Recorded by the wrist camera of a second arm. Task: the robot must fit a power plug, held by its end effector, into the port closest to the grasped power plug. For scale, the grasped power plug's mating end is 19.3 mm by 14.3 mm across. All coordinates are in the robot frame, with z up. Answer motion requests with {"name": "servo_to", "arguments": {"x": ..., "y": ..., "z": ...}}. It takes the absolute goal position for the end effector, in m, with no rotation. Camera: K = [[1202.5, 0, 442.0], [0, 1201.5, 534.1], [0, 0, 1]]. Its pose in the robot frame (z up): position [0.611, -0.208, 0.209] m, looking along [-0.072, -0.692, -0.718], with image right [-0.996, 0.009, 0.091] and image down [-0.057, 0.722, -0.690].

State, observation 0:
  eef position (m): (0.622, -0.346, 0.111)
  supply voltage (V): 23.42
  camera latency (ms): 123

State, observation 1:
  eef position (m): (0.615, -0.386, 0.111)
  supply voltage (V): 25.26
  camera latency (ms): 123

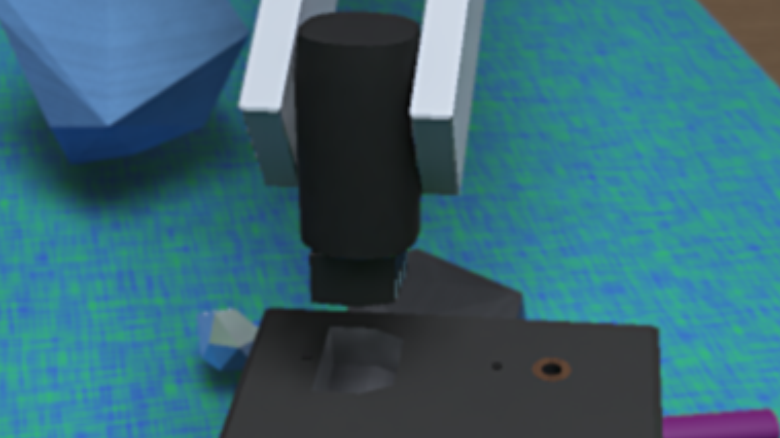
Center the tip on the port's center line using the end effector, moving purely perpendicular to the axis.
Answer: {"name": "servo_to", "arguments": {"x": 0.617, "y": -0.388, "z": 0.111}}

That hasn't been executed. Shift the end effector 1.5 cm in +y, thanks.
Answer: {"name": "servo_to", "arguments": {"x": 0.615, "y": -0.371, "z": 0.111}}

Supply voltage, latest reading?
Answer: 25.26 V

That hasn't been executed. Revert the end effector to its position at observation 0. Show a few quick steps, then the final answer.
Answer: Now at (0.615, -0.386, 0.111)
Move by (0.007, 0.040, 0.000)
x: 0.615 + 0.007 = 0.622
y: -0.386 + 0.040 = -0.346
z: 0.111 + 0.000 = 0.111
Final answer: {"name": "servo_to", "arguments": {"x": 0.622, "y": -0.346, "z": 0.111}}
